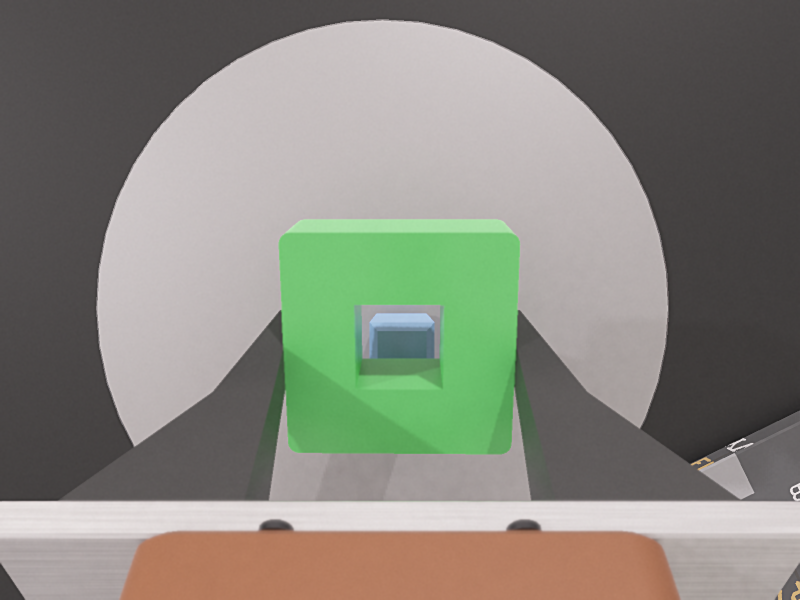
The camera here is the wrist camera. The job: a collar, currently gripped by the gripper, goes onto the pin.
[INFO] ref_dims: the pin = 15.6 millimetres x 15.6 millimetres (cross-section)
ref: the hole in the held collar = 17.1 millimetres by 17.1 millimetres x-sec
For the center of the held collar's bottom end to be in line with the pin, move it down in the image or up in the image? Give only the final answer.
down
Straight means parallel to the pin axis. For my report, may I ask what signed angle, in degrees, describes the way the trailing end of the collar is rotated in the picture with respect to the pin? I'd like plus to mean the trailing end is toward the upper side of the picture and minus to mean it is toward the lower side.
-13°
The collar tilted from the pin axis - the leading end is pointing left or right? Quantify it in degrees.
right, 1°
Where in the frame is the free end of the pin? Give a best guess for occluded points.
(402, 355)
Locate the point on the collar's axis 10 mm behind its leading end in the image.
(400, 335)
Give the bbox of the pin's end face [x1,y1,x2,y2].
[377, 331, 426, 379]
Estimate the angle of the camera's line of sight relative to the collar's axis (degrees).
16°
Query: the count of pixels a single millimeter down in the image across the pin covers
4.2
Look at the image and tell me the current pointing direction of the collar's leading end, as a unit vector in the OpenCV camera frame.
[0.02, -0.25, 0.97]
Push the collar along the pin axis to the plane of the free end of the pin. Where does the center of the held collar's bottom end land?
(400, 318)
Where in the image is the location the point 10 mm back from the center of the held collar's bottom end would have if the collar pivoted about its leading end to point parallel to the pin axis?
(400, 324)
